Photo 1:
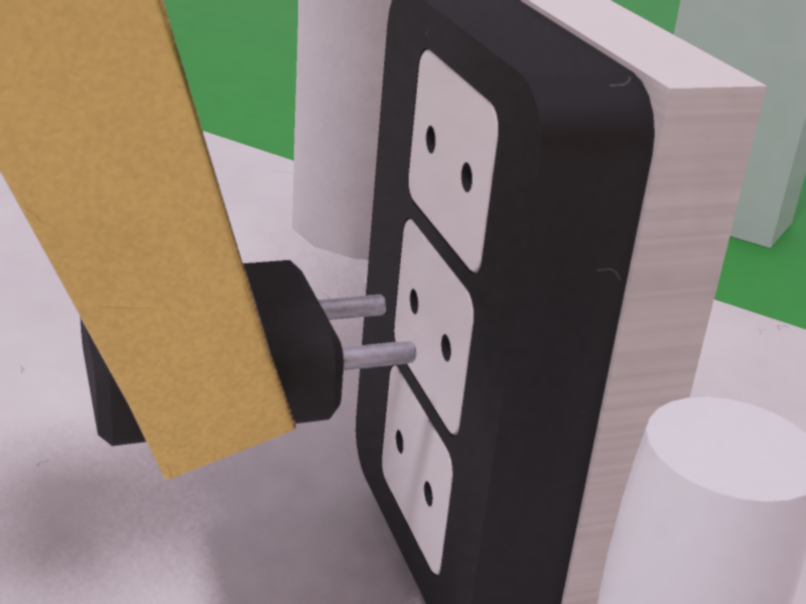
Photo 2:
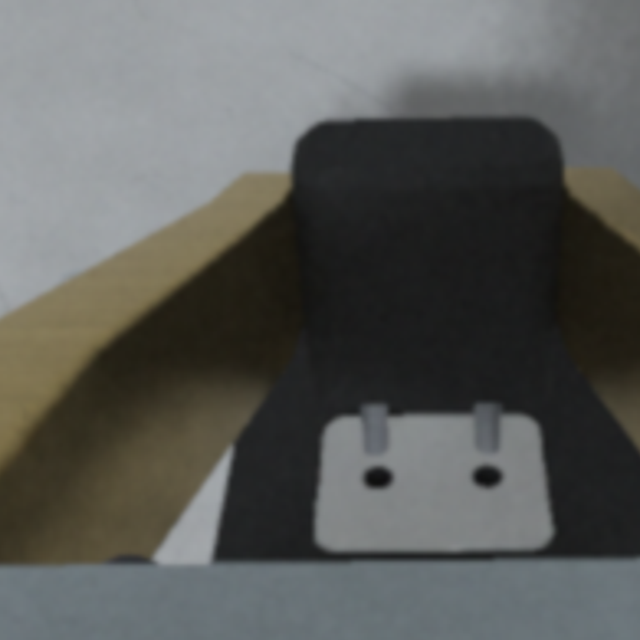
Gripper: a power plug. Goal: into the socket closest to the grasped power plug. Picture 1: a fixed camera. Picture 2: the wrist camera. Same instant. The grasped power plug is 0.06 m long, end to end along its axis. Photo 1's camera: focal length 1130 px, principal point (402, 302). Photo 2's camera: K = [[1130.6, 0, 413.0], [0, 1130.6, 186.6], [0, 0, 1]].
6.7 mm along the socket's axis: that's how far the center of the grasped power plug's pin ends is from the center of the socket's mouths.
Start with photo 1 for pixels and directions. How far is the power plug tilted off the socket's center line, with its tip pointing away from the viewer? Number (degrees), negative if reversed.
0
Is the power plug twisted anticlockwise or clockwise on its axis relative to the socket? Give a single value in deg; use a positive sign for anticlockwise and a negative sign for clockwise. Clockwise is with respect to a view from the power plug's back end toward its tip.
0
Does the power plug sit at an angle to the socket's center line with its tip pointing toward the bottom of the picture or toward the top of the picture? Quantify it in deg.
0°
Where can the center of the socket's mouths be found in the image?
(429, 323)
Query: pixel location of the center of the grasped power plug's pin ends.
(398, 327)
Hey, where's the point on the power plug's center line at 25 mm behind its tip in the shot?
(275, 339)
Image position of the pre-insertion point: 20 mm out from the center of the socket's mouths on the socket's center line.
(334, 332)
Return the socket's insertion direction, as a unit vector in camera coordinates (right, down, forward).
[0.94, -0.08, 0.32]
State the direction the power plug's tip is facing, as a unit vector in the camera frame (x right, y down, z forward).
[0.94, -0.08, 0.32]
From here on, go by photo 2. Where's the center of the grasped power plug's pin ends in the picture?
(431, 448)
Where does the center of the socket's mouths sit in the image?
(432, 477)
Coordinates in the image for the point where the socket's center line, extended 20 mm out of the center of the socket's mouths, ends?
(431, 389)
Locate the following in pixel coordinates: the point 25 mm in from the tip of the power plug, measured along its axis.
(429, 333)
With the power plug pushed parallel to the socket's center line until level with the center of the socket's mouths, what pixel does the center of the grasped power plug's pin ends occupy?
(432, 476)
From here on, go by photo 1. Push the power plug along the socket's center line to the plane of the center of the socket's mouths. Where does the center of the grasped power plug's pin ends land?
(429, 324)
